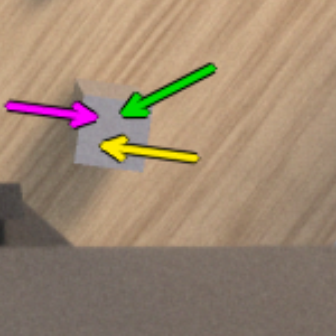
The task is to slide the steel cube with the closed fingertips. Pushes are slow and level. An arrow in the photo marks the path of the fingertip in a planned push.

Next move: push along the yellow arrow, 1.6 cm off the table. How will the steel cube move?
It slides, and turns clockwise by about 45° (seen from above).
